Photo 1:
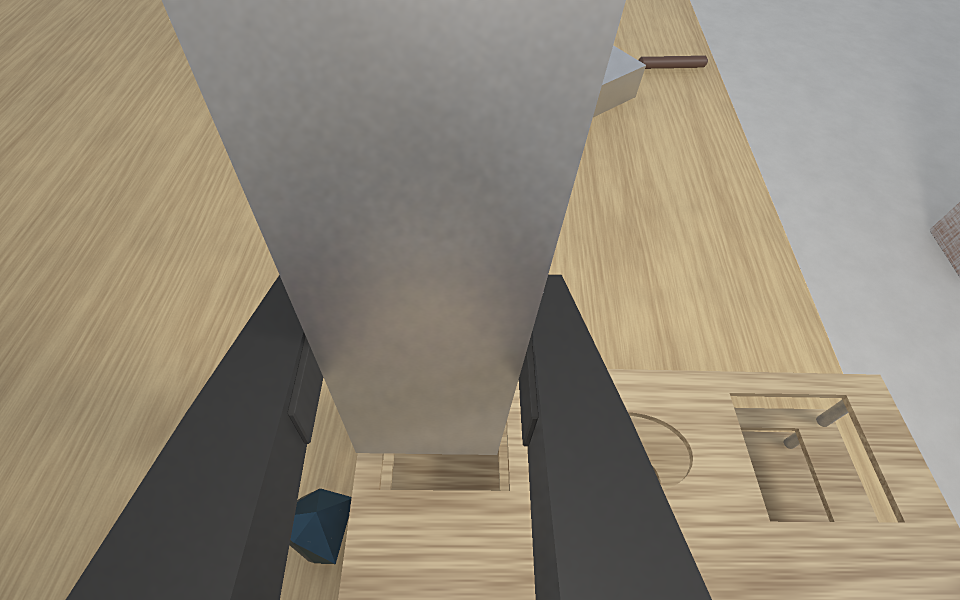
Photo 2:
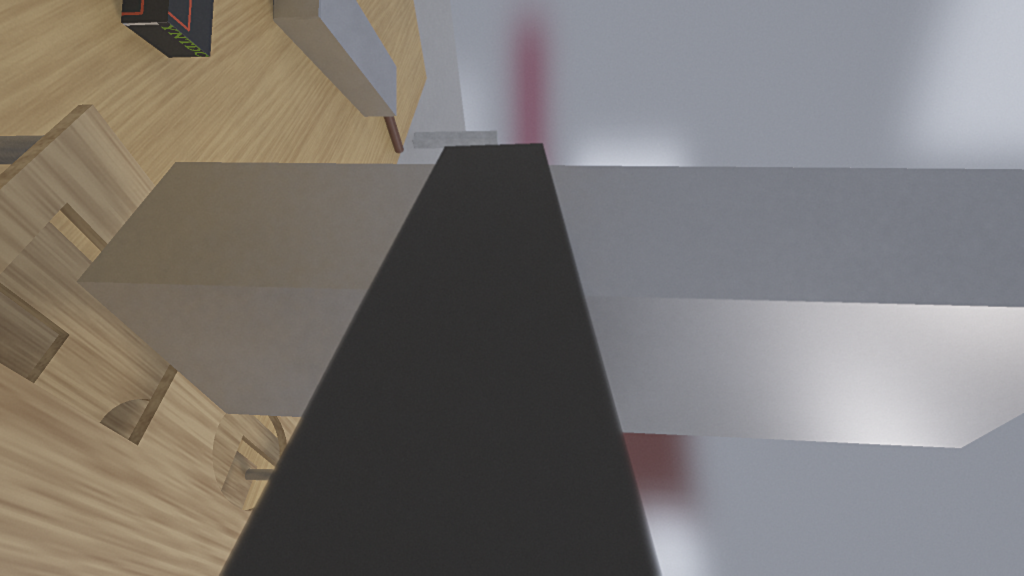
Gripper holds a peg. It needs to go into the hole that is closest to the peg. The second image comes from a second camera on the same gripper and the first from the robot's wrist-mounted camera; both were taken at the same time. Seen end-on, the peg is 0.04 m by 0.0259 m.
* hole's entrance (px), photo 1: (446,448)
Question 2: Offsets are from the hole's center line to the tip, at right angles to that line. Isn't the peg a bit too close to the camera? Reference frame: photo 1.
No
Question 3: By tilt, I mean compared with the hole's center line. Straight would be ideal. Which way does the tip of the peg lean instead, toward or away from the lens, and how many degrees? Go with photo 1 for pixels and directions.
Away from the lens, 1.7°
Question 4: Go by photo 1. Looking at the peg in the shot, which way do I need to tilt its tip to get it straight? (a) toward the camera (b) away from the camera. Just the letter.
a
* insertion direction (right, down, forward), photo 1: [-0.06, 0.59, 0.81]
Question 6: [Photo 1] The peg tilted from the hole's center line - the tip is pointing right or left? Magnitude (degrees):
left, 0.2°
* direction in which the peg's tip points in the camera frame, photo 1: [-0.06, 0.56, 0.82]
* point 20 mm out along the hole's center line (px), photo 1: (446,424)
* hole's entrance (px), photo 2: (105,333)
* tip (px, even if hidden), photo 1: (429,411)
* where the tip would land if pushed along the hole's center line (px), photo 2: (98,298)
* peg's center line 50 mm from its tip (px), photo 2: (473,306)
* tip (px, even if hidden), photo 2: (198,298)
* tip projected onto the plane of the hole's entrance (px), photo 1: (430,435)
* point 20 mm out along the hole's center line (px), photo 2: (209,334)
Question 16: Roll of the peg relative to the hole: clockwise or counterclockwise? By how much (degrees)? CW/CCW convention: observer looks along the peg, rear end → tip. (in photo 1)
0.0°
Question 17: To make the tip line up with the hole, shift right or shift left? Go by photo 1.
right
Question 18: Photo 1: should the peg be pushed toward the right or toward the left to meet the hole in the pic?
toward the right
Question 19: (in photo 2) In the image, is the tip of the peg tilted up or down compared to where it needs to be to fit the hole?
up
